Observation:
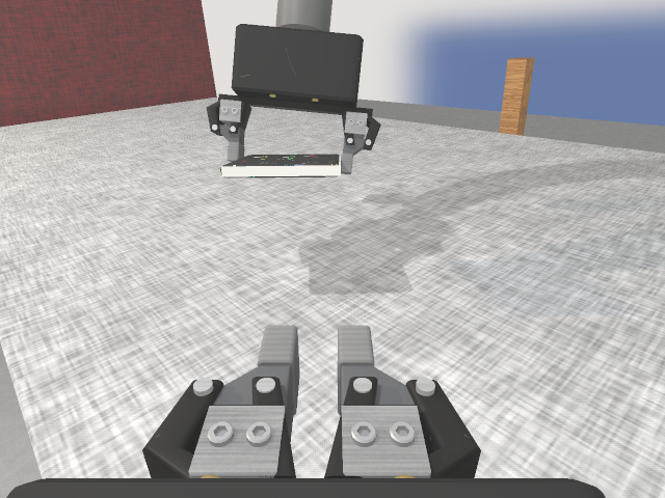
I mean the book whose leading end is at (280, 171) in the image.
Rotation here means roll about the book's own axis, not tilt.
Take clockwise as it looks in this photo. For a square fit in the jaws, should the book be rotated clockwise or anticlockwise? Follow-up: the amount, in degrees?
6.1° clockwise
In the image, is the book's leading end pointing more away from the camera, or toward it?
Toward
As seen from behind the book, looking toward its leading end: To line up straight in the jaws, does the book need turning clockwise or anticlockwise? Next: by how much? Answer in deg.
6.1° anticlockwise
